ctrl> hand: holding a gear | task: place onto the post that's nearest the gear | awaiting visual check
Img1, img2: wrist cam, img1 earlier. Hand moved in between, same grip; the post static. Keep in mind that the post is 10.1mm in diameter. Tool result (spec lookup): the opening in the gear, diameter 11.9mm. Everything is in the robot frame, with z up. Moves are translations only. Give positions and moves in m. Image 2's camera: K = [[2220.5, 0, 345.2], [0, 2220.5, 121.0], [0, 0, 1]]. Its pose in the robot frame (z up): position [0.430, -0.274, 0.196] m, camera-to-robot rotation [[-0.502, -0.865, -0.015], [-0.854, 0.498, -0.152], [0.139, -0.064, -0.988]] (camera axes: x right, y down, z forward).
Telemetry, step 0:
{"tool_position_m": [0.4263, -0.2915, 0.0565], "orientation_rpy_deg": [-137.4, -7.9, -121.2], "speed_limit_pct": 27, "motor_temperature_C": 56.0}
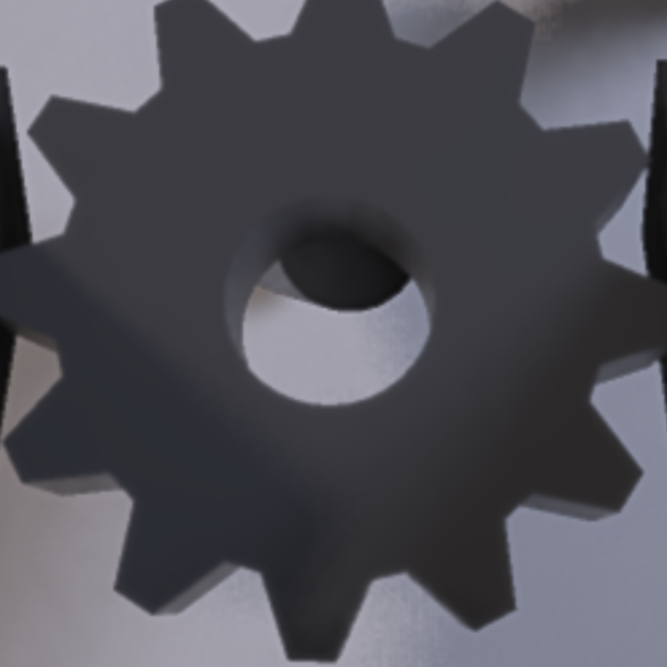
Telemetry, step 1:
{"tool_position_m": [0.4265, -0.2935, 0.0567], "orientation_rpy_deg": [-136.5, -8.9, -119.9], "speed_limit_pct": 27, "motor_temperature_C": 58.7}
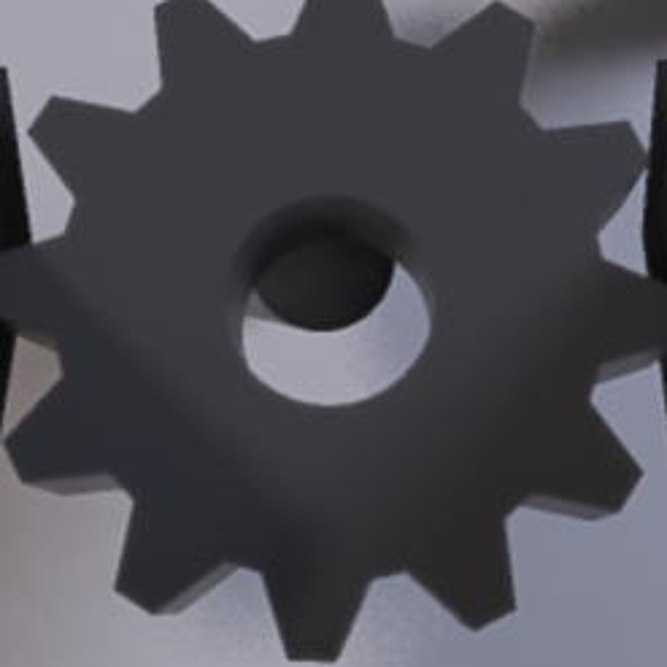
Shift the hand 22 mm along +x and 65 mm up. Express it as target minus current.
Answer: [0.0220, 0.0000, 0.0650]

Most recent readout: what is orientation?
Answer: [-136.5, -8.9, -119.9]
